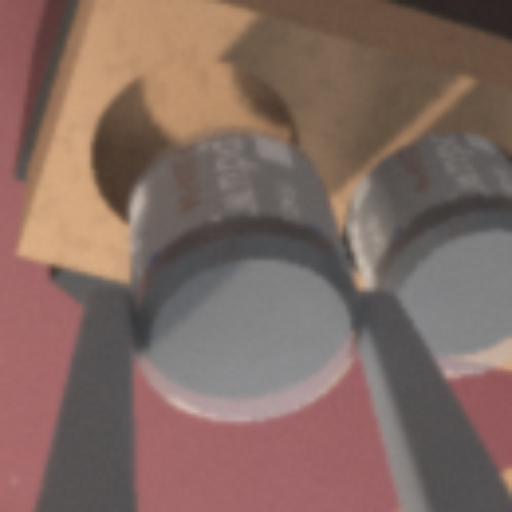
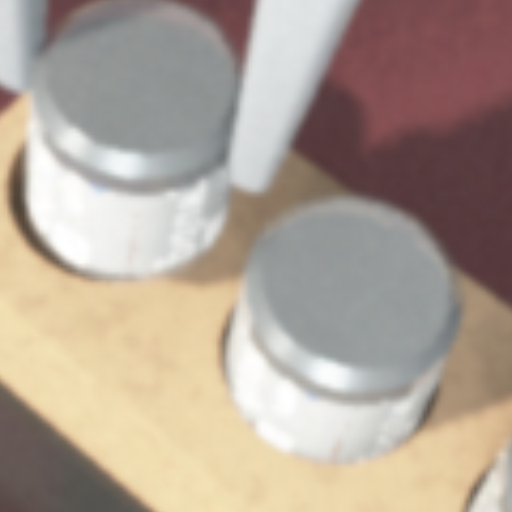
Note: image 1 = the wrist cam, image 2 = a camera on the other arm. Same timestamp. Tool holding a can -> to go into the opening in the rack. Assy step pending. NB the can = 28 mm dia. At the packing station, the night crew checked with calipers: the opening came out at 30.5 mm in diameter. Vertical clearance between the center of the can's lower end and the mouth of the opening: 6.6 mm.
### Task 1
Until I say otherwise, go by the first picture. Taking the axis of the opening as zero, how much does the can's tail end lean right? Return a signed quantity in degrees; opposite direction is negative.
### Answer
0
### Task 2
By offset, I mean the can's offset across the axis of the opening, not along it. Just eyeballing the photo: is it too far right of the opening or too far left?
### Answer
It's too far right.
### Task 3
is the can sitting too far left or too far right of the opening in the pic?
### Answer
too far right
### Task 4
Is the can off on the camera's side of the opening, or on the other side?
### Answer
the other side
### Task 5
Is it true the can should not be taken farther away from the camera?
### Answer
Yes
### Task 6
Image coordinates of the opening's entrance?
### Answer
(195, 156)
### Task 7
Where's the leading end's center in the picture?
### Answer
(227, 207)
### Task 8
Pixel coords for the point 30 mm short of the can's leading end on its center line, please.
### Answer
(250, 335)
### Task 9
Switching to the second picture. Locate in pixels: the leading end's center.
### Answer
(127, 202)
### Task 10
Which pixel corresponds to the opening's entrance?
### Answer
(110, 189)
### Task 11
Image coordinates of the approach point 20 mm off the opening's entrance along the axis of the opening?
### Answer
(117, 113)
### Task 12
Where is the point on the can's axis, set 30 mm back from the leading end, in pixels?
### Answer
(140, 81)
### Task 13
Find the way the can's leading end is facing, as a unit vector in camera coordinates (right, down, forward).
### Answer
[-0.04, 0.59, 0.81]
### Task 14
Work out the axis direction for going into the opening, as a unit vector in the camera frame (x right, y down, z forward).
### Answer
[-0.04, 0.59, 0.81]
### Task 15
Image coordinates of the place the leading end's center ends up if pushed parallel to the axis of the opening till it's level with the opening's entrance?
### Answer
(124, 225)
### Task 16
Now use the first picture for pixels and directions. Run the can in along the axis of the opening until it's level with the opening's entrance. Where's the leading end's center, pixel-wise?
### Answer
(223, 184)
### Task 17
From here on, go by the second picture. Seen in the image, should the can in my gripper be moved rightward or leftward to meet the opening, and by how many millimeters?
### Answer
Leftward, 2.6 mm
